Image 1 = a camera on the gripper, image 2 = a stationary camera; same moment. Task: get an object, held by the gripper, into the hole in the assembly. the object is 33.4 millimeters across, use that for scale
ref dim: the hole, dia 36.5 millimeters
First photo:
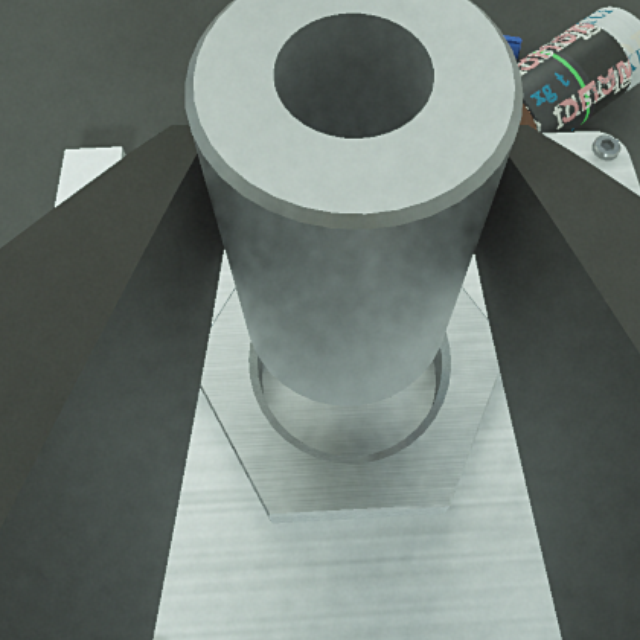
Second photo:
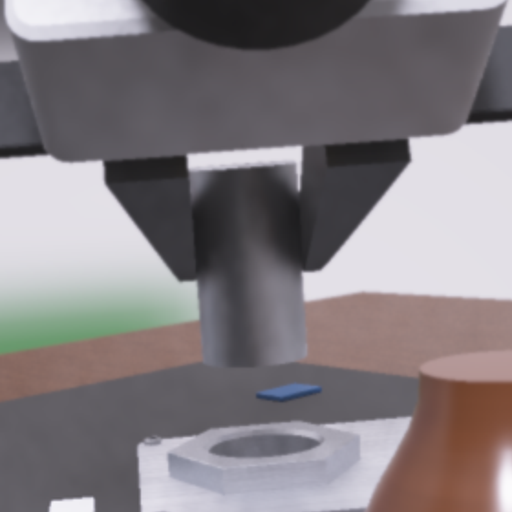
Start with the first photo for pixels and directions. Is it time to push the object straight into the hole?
Yes. It's lined up and straight, so push it straight in.
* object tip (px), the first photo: [346, 300]
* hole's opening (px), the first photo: [349, 354]
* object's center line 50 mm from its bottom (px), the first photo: [351, 128]
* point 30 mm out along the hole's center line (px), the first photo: [352, 295]
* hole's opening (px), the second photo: [263, 442]
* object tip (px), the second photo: [255, 358]
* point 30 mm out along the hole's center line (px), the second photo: [257, 351]
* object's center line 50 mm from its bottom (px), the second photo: [244, 196]
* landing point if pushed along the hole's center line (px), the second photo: [260, 442]
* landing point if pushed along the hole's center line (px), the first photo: [344, 354]
